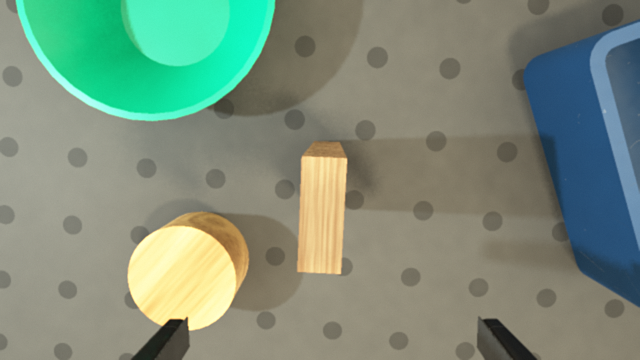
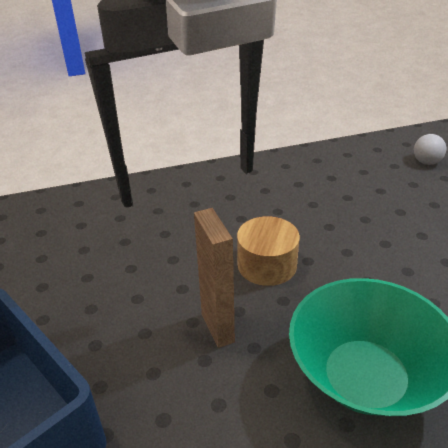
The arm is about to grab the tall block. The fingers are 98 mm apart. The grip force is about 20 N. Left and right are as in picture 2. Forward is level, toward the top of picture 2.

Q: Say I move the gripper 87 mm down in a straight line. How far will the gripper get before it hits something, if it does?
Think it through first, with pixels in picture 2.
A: Path of the gripper's tip: (189, 186) to (195, 264)
Height above the table: 138 mm to 51 mm
Nothing is in the way.
Answer: All the way
